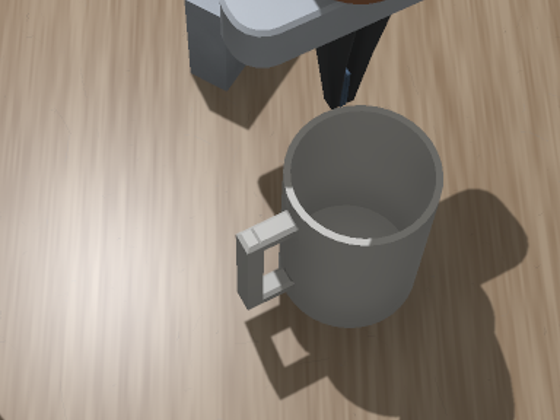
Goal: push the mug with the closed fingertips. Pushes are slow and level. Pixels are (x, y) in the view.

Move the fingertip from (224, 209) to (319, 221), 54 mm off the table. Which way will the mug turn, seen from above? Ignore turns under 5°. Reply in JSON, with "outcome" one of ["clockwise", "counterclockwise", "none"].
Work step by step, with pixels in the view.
In the view, it goes mostly right.
The center of mass is at (343, 232). Projected to the push's height, it's at (344, 225).
The push's line passes through the center of mass.
Pushing right, through the center of mass, slides it with almost no turn.
Answer: {"outcome": "none"}
